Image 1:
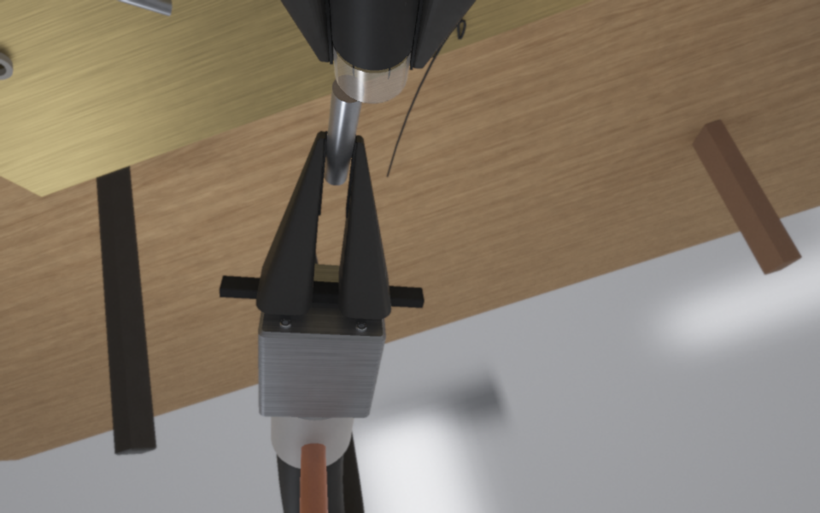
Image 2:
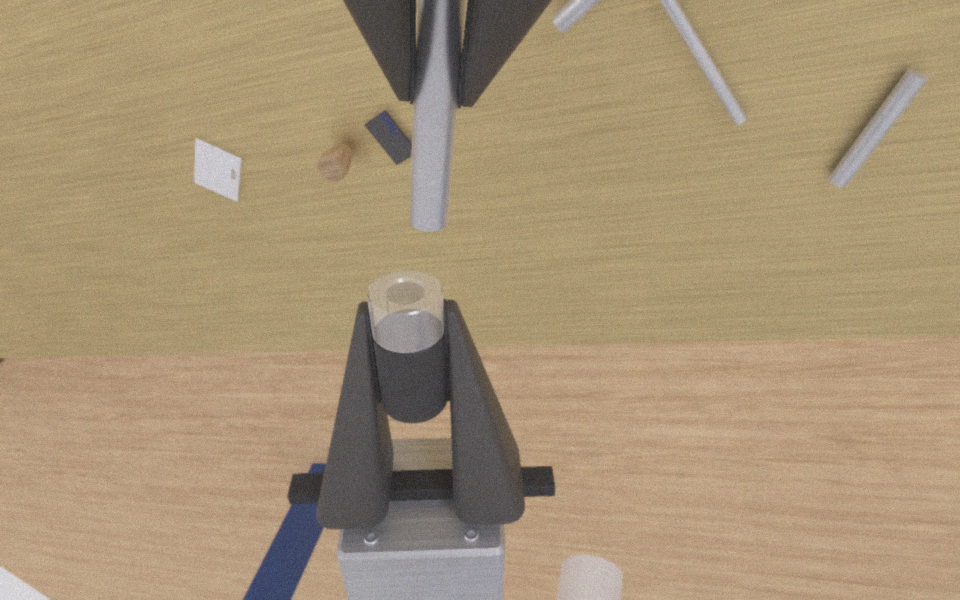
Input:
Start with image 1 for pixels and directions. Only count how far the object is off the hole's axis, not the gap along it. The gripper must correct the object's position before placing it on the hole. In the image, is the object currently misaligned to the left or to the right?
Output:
To the left
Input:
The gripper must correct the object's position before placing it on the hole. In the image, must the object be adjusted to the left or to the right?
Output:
To the right
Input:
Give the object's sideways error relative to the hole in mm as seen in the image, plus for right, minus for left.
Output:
-7 mm
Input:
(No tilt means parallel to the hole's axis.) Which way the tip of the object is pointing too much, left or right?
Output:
It points too much to the right.
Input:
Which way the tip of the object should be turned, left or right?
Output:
It should be turned to the left.
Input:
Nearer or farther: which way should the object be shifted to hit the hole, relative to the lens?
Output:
Nearer
